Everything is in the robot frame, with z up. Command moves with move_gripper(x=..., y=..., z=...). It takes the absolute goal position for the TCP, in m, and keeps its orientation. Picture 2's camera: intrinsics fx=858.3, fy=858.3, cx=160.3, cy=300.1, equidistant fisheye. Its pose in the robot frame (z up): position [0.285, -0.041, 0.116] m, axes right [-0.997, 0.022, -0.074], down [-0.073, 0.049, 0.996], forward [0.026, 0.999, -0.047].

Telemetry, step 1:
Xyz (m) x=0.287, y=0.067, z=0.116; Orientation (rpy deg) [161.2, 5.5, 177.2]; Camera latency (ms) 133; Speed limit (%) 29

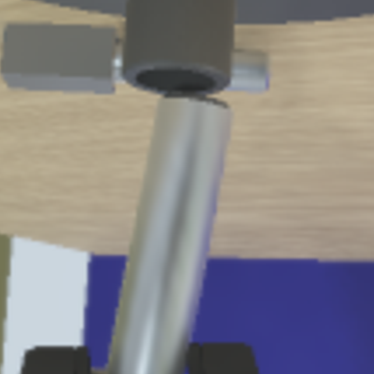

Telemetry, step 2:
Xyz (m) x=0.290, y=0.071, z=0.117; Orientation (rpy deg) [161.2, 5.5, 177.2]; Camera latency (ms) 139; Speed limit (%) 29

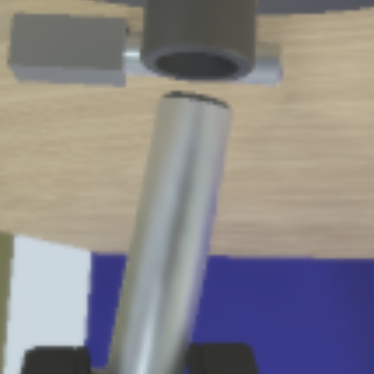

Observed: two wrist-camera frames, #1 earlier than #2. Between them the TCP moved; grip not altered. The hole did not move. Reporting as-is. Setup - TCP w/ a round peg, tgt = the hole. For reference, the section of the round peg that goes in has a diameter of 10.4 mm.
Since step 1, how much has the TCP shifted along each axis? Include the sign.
x=0.003, y=0.004, z=0.001

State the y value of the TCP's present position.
0.071 m
